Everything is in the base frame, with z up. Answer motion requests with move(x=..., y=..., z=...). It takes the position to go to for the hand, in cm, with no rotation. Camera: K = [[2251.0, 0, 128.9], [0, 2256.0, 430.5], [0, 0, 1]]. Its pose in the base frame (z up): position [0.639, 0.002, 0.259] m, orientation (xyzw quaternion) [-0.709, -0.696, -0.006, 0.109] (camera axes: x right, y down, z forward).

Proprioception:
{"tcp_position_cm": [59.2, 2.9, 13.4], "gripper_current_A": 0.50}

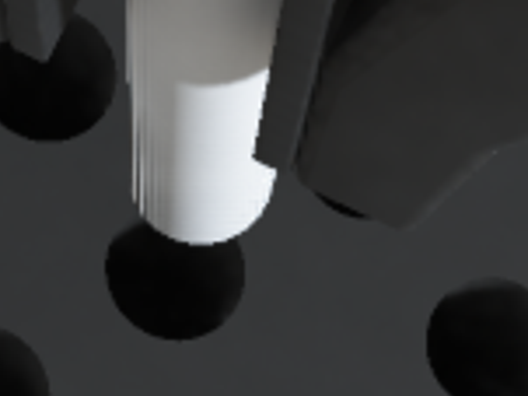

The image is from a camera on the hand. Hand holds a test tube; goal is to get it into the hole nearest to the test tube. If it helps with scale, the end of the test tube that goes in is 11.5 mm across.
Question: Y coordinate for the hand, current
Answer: 2.9
